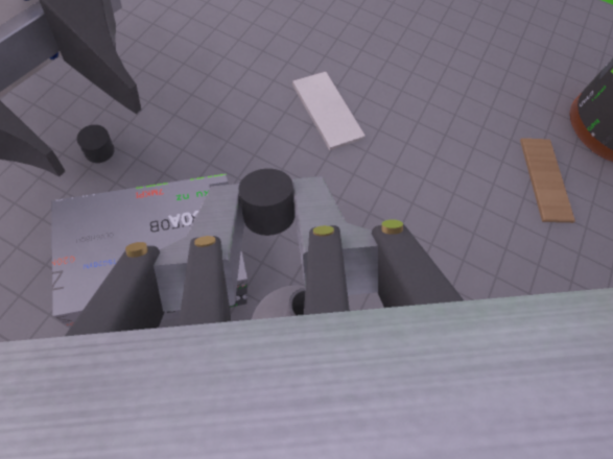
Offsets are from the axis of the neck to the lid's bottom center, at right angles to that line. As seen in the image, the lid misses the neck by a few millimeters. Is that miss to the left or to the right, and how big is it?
To the left, 16.4 mm
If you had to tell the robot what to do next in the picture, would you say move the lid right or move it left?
I'd say move it right.
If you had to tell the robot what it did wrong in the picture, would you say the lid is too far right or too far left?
I'd say it's too far left.
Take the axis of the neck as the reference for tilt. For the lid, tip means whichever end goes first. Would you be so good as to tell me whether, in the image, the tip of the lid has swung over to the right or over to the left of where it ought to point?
It has swung 11° over to the right.
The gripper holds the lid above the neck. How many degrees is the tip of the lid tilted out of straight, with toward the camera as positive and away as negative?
+15°
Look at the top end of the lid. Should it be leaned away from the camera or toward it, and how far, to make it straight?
Toward the camera, 15 degrees
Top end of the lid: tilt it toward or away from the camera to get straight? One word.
toward
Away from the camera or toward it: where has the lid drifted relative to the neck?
Away from it
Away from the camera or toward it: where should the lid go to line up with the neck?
Toward it
